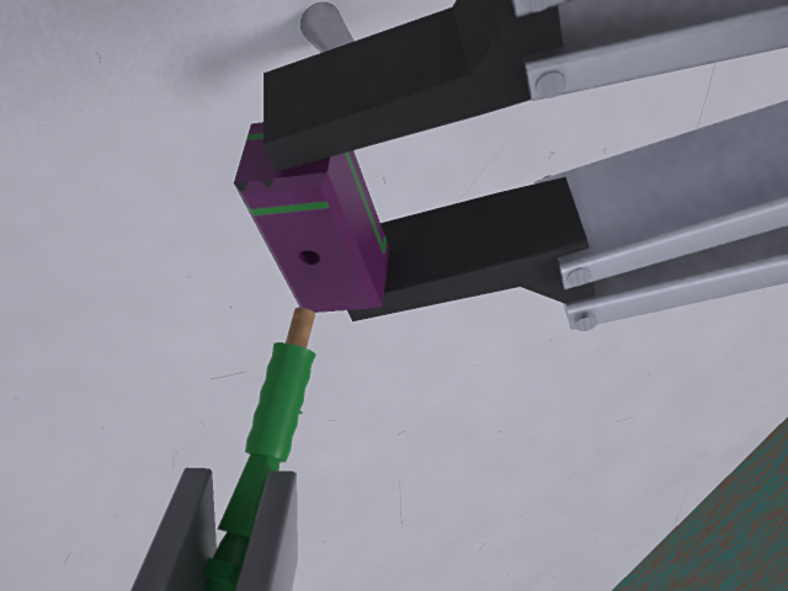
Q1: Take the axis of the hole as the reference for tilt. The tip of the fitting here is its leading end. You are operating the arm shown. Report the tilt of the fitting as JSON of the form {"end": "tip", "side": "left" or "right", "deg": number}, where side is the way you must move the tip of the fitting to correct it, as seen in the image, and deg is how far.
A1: {"end": "tip", "side": "left", "deg": 4}
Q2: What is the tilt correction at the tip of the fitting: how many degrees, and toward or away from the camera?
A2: 20° away from the camera
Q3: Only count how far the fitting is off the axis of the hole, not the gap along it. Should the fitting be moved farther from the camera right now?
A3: Yes
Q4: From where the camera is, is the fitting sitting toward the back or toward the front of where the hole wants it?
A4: front
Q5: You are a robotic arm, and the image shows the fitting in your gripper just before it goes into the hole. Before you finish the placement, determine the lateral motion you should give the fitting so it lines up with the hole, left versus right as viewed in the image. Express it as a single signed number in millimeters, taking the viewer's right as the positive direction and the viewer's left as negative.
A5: -1.1 mm
